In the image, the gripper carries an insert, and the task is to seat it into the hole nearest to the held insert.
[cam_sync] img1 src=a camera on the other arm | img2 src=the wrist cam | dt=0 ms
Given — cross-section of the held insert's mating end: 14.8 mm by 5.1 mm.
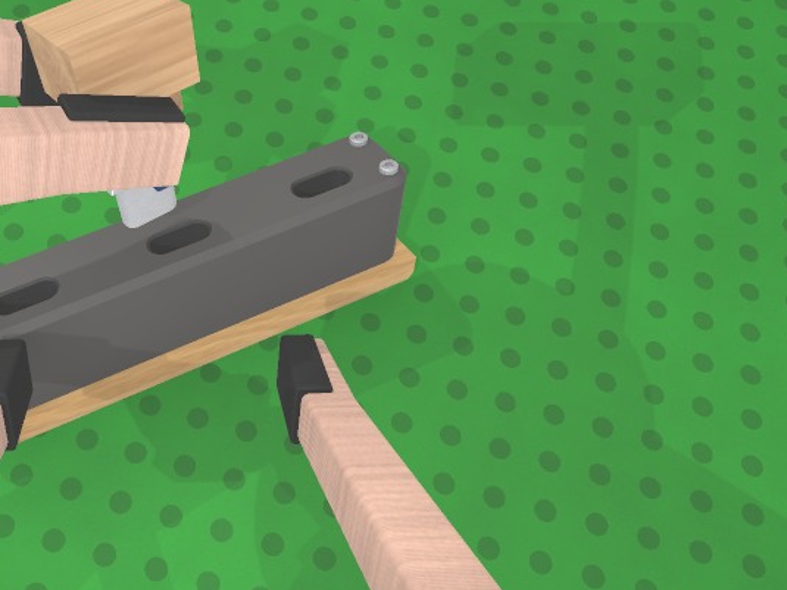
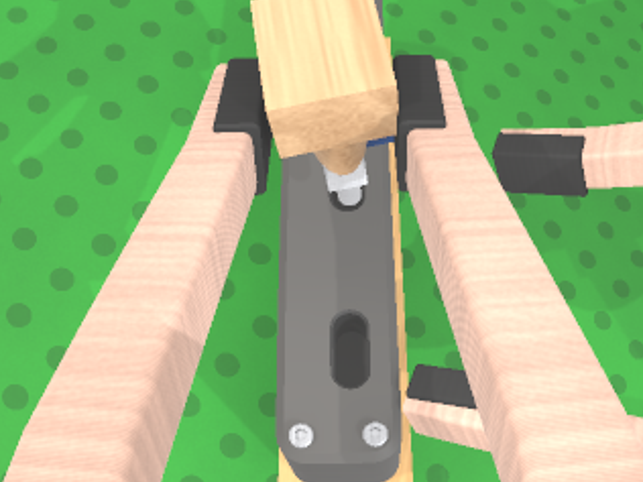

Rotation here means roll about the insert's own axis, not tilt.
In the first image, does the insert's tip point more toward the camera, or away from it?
away
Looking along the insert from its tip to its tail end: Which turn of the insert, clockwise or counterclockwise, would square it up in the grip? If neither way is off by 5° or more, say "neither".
counterclockwise
